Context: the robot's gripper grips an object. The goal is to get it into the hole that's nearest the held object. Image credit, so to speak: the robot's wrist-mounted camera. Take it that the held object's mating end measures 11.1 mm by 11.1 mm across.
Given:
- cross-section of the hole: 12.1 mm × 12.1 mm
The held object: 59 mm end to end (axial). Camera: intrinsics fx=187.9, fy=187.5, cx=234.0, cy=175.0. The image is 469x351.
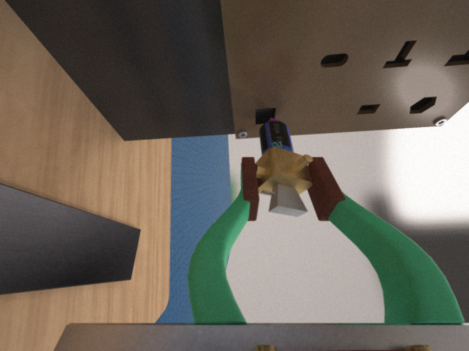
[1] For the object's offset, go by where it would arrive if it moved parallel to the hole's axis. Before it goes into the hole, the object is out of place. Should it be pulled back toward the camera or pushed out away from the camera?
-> Pulled back
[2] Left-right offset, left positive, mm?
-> -3.8 mm
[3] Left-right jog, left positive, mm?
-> 3.8 mm
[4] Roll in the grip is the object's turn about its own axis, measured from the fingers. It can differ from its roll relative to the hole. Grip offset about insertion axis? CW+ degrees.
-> +24.3°
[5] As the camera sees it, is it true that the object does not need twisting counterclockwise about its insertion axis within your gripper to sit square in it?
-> No
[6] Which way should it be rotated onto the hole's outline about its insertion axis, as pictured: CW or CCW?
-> CCW
